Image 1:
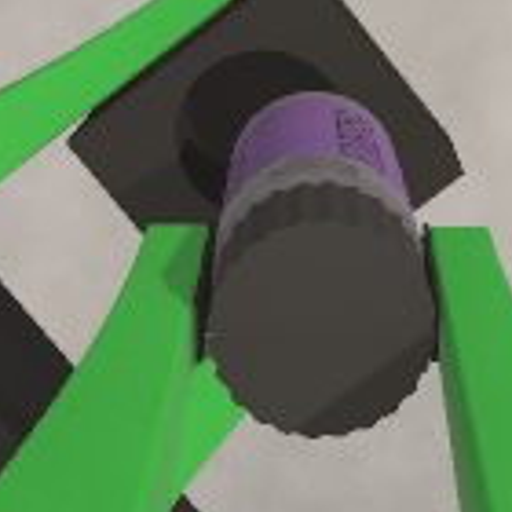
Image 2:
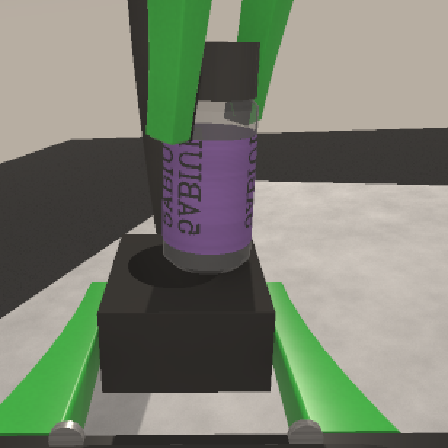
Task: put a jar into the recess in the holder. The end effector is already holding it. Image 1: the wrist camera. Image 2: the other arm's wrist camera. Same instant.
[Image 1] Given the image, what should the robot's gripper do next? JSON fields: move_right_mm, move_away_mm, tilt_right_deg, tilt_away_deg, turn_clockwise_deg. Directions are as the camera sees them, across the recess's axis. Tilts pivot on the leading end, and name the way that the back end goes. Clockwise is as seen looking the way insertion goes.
{"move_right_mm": -7.3, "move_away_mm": -3.7, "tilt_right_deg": -1, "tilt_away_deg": 0, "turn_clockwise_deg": 0}

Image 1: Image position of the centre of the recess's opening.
[262, 135]

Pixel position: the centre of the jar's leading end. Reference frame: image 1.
[313, 168]

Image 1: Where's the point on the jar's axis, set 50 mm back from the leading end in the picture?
[321, 318]

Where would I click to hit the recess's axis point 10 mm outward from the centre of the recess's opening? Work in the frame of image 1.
[258, 155]

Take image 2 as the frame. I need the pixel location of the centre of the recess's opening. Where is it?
[175, 263]

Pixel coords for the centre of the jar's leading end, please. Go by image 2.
[206, 257]

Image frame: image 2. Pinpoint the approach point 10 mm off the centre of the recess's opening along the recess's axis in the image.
[175, 226]

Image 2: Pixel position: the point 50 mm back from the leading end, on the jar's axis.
[212, 54]

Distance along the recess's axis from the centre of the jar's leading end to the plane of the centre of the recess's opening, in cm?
0.04 cm

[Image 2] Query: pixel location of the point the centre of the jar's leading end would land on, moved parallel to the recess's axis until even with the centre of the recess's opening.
[206, 258]

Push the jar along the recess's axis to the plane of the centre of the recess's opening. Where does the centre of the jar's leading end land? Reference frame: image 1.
[313, 167]

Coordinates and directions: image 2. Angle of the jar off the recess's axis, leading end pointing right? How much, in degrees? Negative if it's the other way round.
-1

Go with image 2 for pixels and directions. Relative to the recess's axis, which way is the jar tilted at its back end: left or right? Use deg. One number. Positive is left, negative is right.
-1
